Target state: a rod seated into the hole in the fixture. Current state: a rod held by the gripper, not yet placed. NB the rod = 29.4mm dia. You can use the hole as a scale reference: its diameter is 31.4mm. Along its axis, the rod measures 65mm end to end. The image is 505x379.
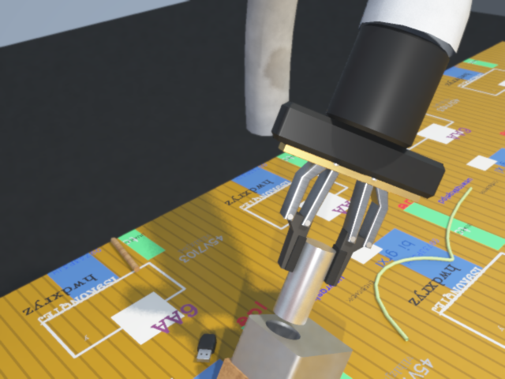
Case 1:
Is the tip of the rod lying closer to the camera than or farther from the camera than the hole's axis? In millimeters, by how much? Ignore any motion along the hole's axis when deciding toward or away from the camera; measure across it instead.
Unclear from this view: probably between 6.0 mm closer and 4.0 mm farther. I'd look again from closer, or from another side.
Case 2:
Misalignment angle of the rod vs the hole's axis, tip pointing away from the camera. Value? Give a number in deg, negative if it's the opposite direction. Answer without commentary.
-1
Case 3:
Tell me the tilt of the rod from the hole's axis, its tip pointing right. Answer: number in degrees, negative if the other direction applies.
0
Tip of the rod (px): (289, 315)
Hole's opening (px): (283, 329)
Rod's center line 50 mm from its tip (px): (312, 261)
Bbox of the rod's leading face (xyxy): [273, 307, 305, 324]
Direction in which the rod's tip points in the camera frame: [-0.37, 0.92, 0.14]
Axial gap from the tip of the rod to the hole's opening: 13.2 mm
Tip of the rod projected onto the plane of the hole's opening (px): (283, 329)
